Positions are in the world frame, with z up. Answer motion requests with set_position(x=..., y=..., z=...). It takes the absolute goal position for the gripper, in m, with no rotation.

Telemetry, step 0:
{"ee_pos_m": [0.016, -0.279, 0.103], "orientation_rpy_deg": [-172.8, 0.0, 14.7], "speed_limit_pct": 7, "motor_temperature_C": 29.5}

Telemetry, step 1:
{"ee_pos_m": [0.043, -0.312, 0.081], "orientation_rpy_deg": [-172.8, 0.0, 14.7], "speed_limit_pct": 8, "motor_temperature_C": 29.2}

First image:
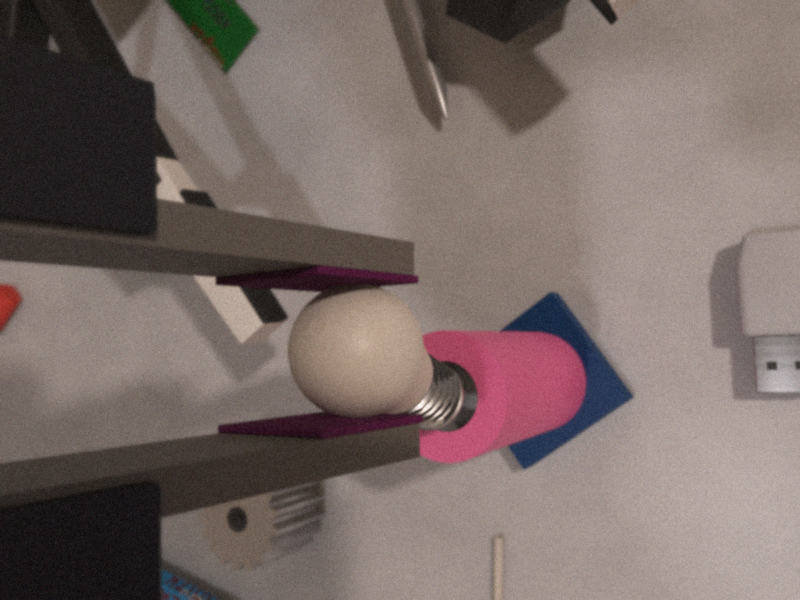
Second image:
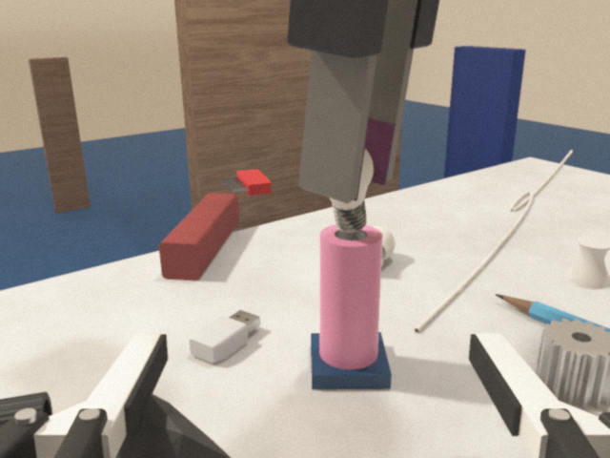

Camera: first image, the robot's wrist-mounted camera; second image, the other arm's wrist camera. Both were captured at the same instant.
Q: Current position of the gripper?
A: [0.043, -0.312, 0.081]
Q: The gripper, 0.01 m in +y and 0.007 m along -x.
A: set_position(x=0.036, y=-0.302, z=0.081)
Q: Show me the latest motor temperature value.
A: 29.2 C
